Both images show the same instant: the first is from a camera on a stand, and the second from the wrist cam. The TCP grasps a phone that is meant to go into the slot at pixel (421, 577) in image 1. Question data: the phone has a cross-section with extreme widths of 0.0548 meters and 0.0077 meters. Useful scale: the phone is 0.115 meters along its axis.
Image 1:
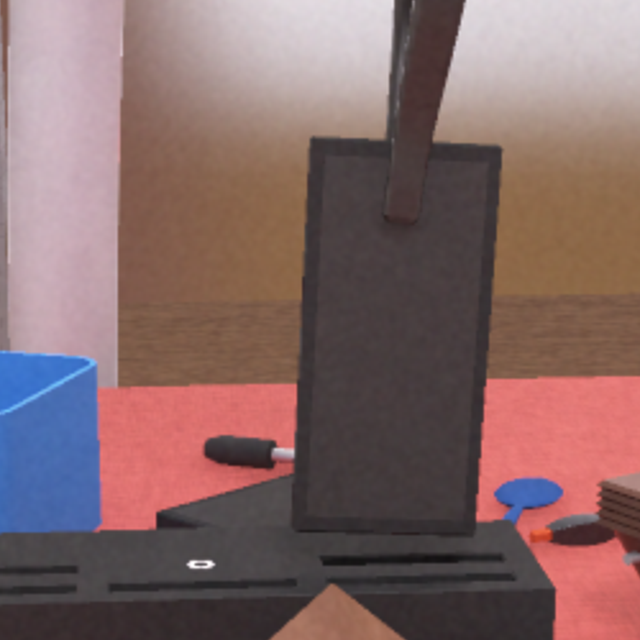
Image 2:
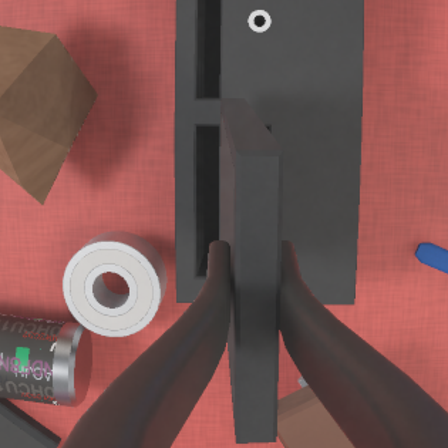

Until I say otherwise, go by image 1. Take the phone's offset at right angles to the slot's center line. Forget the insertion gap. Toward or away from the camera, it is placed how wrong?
Too far away from the camera
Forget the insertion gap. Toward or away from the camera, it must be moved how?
Toward the camera
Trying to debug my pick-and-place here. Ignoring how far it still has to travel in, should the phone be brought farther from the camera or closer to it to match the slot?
Closer
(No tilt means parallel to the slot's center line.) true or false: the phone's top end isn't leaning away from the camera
false
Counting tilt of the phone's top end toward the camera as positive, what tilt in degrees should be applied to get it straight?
5°
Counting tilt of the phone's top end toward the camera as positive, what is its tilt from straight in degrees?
-5°
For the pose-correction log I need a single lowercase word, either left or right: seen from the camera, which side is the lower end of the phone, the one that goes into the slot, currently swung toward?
left
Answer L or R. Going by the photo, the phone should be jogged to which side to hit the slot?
R
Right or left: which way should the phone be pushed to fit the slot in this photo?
It should be pushed to the right.
